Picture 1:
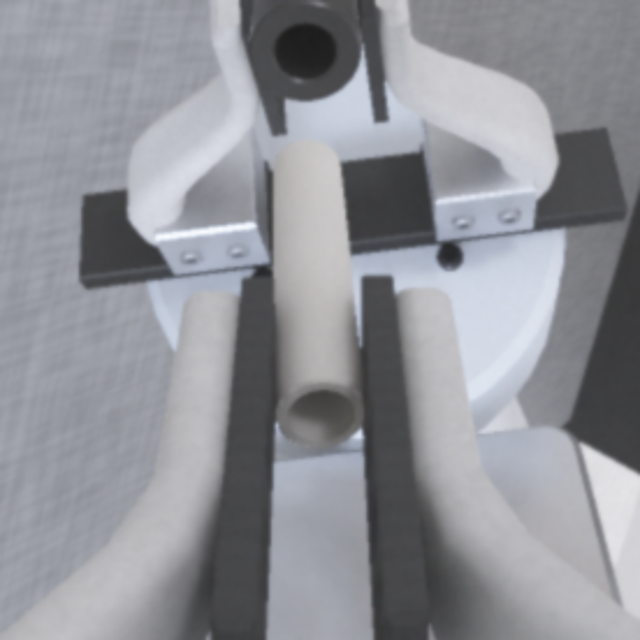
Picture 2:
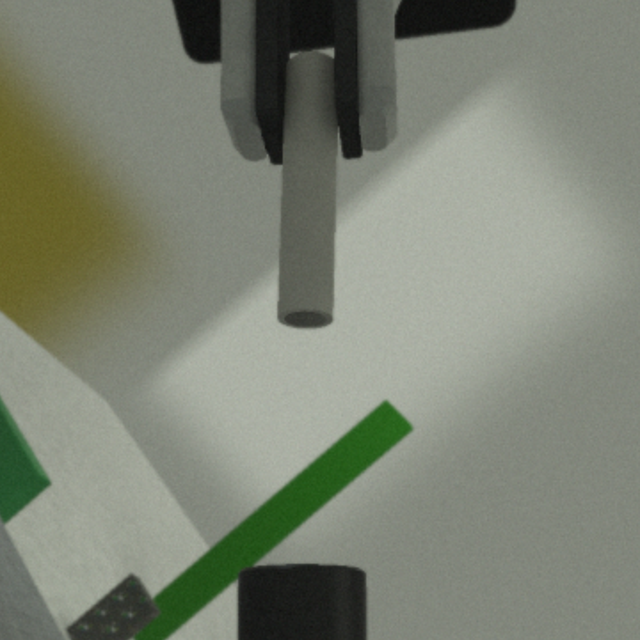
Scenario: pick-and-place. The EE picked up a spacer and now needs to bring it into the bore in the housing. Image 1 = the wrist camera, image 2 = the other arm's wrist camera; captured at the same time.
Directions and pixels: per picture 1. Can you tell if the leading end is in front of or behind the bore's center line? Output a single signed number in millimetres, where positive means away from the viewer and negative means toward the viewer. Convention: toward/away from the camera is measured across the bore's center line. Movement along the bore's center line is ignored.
-1.7
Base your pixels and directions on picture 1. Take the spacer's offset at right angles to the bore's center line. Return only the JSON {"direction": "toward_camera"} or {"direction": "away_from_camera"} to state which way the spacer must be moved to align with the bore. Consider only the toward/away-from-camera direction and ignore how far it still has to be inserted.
{"direction": "away_from_camera"}
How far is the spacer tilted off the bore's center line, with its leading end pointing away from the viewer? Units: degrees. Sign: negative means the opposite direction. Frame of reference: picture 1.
-1.2
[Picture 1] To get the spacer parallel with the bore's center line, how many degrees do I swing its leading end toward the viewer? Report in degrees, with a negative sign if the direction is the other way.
-1.2
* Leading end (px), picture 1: (306, 169)
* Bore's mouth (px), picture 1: (305, 53)
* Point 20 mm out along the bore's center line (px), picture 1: (305, 140)
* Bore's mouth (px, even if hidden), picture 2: (302, 570)
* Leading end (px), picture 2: (305, 319)
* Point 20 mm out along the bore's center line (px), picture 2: (302, 385)
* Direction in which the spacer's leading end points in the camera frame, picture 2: [-0.03, 0.99, -0.15]
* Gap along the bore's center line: 28.2 mm
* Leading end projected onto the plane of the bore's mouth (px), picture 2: (305, 571)
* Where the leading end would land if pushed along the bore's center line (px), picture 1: (306, 40)
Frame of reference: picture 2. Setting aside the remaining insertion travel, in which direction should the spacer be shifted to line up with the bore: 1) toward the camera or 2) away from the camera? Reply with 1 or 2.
1
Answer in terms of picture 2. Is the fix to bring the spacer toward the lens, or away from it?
Toward the lens, 1.7 mm.
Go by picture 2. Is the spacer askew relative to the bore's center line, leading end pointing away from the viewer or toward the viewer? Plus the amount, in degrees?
1.4° away
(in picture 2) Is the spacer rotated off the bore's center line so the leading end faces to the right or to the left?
Left
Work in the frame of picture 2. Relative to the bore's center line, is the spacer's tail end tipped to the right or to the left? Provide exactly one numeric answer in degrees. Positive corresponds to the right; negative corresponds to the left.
+1.6
